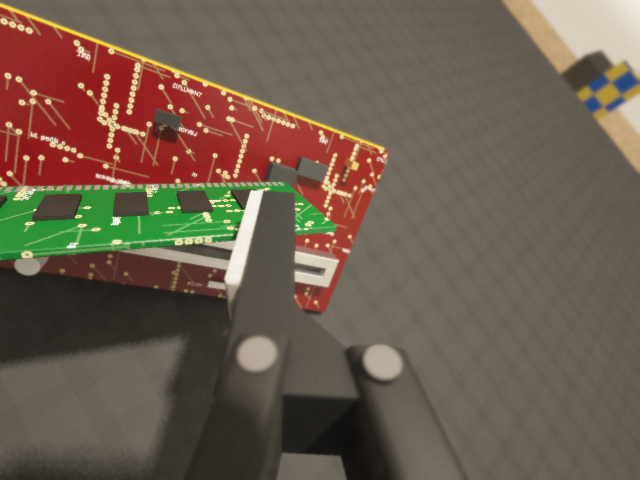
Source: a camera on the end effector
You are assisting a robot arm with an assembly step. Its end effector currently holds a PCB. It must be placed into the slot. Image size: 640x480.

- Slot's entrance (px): (217, 252)
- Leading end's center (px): (148, 186)
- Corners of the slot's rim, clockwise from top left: (78, 220), (325, 268), (322, 277), (76, 231)
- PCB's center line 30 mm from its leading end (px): (153, 229)
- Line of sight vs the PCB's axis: 17.3 degrees
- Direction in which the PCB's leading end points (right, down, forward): [-0.42, -0.42, 0.81]
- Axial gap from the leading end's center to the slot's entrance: 8 mm
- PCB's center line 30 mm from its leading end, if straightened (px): (133, 225)
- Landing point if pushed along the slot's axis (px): (151, 179)

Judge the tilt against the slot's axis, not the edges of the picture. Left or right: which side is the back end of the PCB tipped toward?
Right

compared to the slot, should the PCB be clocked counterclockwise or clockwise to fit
clockwise

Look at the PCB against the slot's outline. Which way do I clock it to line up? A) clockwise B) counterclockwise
A

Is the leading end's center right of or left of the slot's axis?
Left

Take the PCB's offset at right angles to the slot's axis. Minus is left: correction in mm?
20 mm

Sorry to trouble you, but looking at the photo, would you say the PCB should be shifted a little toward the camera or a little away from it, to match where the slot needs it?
away

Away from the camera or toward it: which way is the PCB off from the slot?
toward
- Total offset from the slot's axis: 31 mm
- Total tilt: 7.2 degrees
